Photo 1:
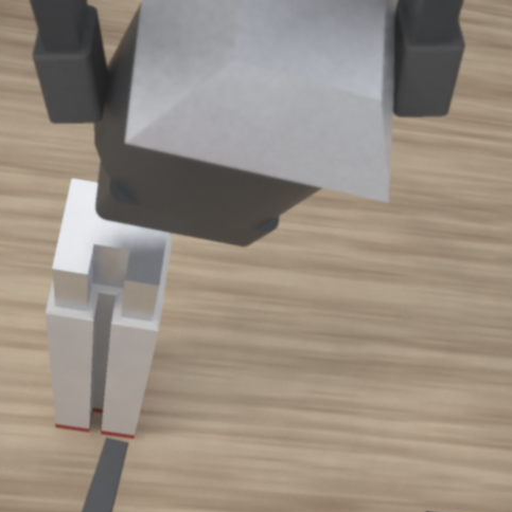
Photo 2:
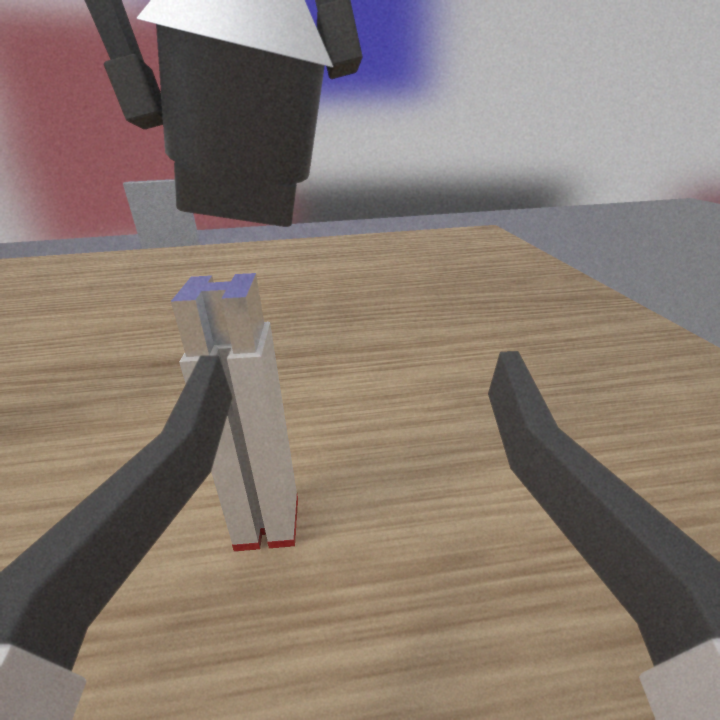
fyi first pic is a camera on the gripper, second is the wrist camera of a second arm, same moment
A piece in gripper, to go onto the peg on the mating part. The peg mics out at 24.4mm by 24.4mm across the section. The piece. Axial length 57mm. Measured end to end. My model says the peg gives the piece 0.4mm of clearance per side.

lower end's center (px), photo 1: [183, 156]
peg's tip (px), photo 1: [114, 231]
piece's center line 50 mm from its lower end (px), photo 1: [290, 41]
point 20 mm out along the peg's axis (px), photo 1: [118, 184]
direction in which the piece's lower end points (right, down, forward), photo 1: [-0.36, 0.17, 0.92]
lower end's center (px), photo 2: [239, 198]
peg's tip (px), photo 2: [216, 286]
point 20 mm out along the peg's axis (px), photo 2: [204, 228]
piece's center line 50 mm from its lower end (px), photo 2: [246, 5]
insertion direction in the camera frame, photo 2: [0.04, 0.86, 0.50]
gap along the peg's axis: 28.3 mm
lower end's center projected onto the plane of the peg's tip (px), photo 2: [253, 280]
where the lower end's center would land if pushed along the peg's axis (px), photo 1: [169, 224]
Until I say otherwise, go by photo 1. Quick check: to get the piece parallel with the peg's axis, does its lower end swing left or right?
right
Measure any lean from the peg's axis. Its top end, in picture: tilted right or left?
right
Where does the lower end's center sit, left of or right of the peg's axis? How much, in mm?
right, 12.4 mm
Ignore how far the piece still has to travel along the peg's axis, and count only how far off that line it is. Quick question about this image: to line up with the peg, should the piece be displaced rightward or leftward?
It should be displaced leftward.
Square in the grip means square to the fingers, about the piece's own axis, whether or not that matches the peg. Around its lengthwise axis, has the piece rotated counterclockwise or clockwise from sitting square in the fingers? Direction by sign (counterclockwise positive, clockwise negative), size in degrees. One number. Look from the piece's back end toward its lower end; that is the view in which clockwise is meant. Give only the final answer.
-5
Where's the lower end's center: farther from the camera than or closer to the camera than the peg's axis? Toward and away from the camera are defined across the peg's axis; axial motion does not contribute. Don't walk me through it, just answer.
farther
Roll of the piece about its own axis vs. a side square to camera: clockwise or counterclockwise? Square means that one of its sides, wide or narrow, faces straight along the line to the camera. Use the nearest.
counterclockwise
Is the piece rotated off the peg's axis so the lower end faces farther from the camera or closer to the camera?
farther
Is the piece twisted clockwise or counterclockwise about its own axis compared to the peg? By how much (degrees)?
counterclockwise, 5°
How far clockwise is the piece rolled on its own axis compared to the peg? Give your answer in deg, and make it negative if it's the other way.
-5
